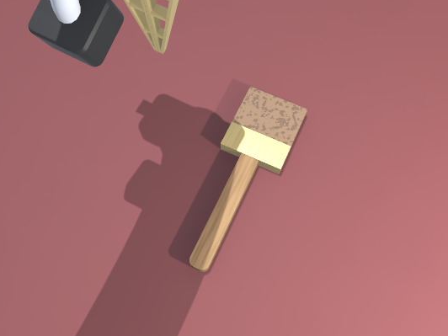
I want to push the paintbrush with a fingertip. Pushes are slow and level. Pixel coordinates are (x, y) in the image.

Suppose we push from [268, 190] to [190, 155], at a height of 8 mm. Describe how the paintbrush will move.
It slides, and turns clockwise by about 45° (seen from above).

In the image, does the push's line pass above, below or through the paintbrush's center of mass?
Below it

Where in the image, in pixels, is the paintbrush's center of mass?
[250, 156]

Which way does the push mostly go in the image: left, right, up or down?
left
